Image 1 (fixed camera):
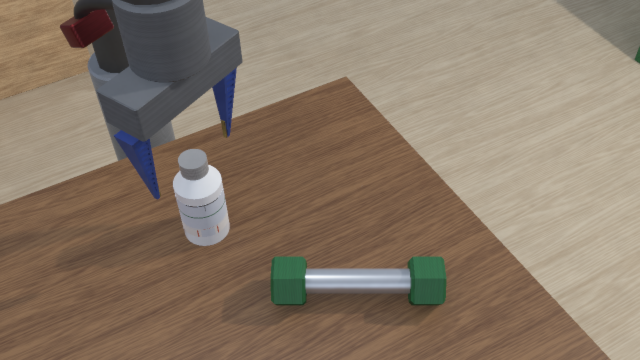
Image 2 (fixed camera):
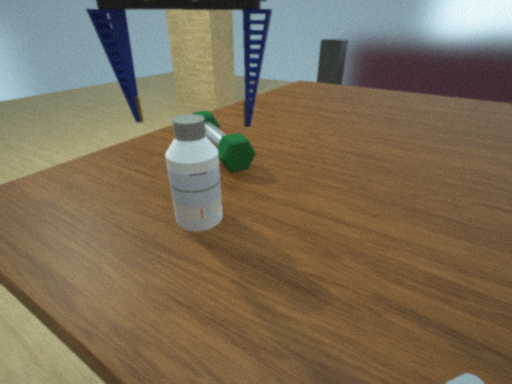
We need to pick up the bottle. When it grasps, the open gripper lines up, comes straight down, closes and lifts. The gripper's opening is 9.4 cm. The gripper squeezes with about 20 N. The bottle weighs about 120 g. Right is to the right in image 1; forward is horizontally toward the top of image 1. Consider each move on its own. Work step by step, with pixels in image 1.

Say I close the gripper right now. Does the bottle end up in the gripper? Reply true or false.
Open fingertips: [160, 195] and [224, 137]
Their height above the table: 10.1 cm
Way in: clear.
The fingers overlap it by 0.6 cm from their tips.
Width at the pads: 2.7 cm
Once gripped, the pads press on it about 5° from head-on.
Weight: about 120 g
Center of mass: [201, 200], 0.3 cm horizontally from the middle of where it's gripped
The pads can hold that.
Answer: true

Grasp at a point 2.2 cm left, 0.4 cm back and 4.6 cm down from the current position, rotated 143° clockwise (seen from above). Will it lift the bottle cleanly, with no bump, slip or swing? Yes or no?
Open fingertips: [183, 167] and [173, 236]
Their height above the table: 5.5 cm
Way in: clear.
The fingers overlap it by 2.6 cm from their tips.
They meet a corner or a slope.
That's too steep for friction to hold.
Answer: No

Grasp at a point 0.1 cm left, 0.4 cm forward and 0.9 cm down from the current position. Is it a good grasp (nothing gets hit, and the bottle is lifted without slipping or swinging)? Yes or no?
Open fingertips: [161, 198] and [225, 141]
Their height above the table: 9.2 cm
Way in: clear.
The fingers overlap it by 1.5 cm from their tips.
Width at the pads: 2.7 cm
Once gripped, the pads press on it head-on.
Weight: about 120 g
Center of mass: [201, 200], 0.1 cm horizontally from the middle of where it's gripped
The pads can hold that.
Answer: Yes

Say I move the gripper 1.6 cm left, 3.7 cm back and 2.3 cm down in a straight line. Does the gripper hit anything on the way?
Path of the gripper's tip: [193, 165] to [175, 209]
Height above the table: 10.1 cm to 7.8 cm
After 3.4 cm, a finger hits the bottle at [211, 167].
Answer: Yes.

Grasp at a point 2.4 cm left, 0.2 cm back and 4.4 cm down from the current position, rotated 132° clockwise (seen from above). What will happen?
Open fingertips: [172, 165] and [180, 232]
Their height above the table: 5.7 cm
Way in: clear.
The fingers overlap it by 2.1 cm from their tips.
They meet a corner or a slope.
That's too steep for friction to hold.
Answer: It slips out as the fingers close.

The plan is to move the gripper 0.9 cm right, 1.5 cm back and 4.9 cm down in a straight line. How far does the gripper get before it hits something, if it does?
Path of the gripper's tip: [193, 165] to [207, 209]
Height above the table: 10.1 cm to 5.2 cm
Nothing is in the way.
Answer: All the way
